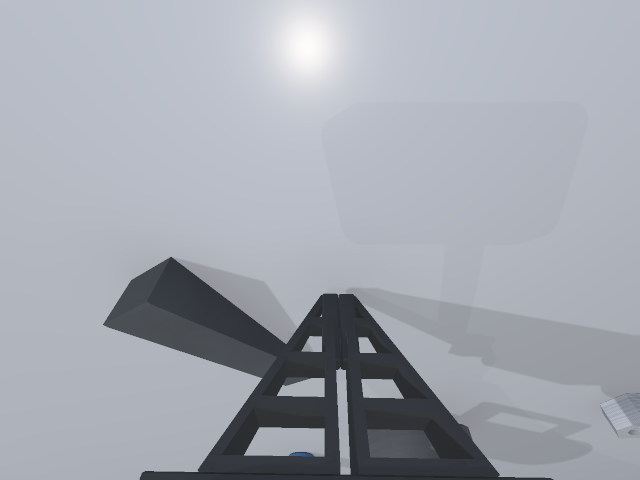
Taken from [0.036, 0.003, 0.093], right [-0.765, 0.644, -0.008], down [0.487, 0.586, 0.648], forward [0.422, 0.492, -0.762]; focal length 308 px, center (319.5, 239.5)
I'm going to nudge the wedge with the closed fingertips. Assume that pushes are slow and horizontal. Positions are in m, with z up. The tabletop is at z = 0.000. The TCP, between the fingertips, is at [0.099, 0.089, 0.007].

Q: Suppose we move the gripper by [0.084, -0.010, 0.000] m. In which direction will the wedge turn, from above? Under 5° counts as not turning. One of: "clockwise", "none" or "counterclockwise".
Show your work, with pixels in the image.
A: The push goes from [337, 298] to [202, 353].
In the image, it goes mostly left.
The center of mass is at [217, 332].
The push's line passes below the center of mass.
Pushing left, below the center of mass, turns it clockwise.
Answer: clockwise
